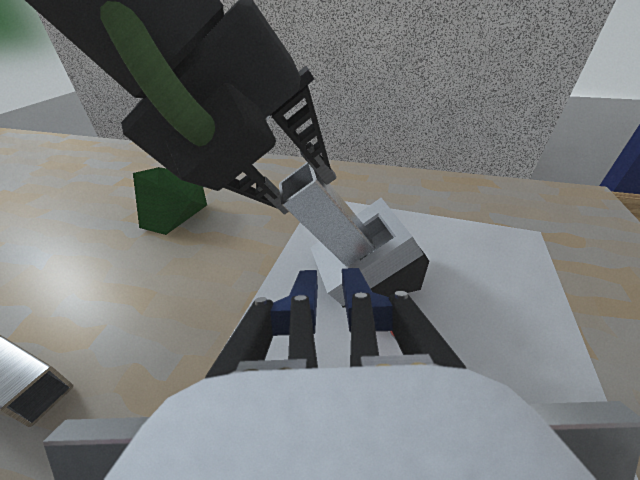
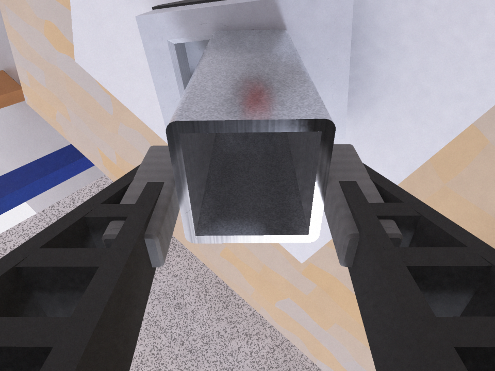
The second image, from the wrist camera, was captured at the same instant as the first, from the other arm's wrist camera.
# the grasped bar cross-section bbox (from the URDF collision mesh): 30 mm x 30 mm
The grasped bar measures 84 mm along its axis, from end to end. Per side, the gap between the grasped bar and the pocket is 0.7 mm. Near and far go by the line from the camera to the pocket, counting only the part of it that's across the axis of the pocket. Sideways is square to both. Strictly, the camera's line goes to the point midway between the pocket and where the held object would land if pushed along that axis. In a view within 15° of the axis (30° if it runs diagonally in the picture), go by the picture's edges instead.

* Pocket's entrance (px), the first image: (369, 235)
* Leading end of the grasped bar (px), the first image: (356, 246)
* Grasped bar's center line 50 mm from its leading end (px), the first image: (323, 211)
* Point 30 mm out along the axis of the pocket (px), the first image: (353, 215)
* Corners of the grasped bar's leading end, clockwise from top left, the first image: (338, 243), (365, 226), (376, 249), (345, 267)
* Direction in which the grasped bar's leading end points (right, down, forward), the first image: [0.57, 0.55, 0.61]
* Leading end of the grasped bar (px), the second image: (250, 69)
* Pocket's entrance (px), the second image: (217, 79)
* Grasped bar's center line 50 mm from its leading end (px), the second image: (250, 119)
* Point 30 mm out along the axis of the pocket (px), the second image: (207, 103)
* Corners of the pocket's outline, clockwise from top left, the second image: (172, 44), (249, 35), (257, 111), (189, 117)
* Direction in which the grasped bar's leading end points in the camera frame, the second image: [0.01, -0.58, 0.81]
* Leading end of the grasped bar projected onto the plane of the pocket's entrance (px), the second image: (250, 68)
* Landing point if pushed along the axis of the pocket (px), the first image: (357, 247)
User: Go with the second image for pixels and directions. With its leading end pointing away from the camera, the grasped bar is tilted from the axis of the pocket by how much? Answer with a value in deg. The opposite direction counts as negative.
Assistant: -1
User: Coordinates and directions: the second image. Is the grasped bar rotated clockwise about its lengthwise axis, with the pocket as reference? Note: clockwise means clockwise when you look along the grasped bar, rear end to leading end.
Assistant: Yes
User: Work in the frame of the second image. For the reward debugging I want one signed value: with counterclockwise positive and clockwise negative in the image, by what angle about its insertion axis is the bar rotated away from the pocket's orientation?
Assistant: -6°
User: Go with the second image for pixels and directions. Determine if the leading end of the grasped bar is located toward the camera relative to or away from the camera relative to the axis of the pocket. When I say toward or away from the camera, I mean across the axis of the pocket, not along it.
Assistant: Toward
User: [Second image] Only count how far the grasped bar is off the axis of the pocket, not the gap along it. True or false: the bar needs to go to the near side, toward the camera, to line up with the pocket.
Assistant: False
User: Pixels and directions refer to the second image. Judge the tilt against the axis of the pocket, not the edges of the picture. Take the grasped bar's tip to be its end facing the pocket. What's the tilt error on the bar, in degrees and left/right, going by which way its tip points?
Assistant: 2° left
